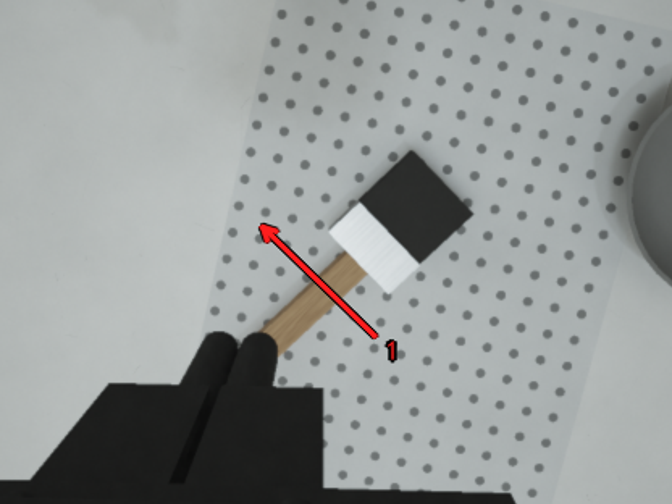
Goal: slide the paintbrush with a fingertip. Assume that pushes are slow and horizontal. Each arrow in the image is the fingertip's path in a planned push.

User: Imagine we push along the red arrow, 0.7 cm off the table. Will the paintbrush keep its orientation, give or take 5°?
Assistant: No.
